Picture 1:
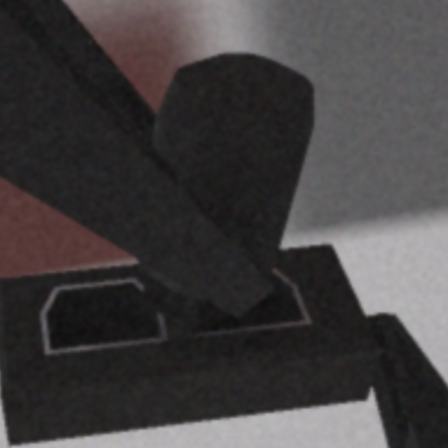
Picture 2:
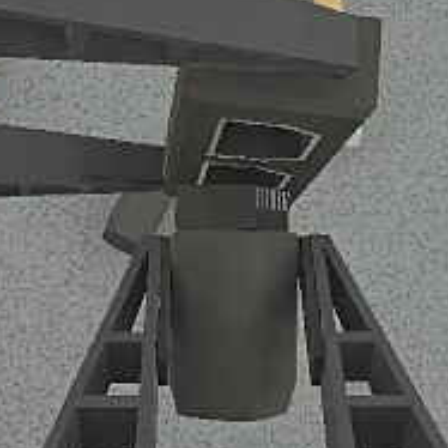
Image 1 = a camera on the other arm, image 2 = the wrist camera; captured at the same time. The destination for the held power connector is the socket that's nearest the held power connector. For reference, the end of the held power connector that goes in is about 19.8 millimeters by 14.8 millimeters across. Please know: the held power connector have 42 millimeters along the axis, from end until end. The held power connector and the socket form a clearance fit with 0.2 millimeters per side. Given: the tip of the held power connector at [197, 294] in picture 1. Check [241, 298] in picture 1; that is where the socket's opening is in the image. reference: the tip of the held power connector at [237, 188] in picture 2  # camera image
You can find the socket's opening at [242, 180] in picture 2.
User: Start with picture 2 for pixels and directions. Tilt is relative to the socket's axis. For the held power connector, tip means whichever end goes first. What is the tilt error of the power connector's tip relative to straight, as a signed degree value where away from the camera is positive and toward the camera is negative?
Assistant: -9°
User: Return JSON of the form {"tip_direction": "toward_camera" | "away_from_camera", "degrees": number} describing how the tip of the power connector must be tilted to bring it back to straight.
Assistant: {"tip_direction": "away_from_camera", "degrees": 9}
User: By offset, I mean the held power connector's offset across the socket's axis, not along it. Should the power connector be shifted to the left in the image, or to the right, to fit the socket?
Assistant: It should be shifted to the right.
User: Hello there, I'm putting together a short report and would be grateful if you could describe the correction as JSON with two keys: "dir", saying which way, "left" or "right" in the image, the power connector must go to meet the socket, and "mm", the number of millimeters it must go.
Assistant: {"dir": "right", "mm": 0.8}
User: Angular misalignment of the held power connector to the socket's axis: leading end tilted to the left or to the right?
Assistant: left
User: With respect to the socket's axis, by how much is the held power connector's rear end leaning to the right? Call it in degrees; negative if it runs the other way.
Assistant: 3
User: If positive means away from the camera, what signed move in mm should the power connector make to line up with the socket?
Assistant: +9.1 mm
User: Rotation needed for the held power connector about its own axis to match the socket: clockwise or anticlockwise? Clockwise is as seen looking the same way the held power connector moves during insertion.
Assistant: clockwise
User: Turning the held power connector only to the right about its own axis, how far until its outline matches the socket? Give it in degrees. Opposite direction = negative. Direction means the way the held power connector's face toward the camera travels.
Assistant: 36
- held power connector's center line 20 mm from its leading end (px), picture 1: [218, 201]
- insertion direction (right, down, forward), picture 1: [-0.01, 0.70, 0.71]
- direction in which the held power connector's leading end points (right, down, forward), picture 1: [-0.14, 0.76, 0.63]
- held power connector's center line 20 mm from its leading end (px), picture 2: [235, 295]
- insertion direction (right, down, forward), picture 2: [0.09, -0.98, 0.17]
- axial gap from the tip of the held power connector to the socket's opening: 4.0 mm
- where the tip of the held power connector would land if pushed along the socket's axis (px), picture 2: [239, 167]
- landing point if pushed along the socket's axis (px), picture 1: [196, 310]
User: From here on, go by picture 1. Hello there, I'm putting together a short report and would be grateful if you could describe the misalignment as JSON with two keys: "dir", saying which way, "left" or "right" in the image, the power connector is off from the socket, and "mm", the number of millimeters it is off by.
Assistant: {"dir": "left", "mm": 8.1}
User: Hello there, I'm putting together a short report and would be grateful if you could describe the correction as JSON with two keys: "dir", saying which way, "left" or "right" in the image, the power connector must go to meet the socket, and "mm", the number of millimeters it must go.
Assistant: {"dir": "right", "mm": 8.1}
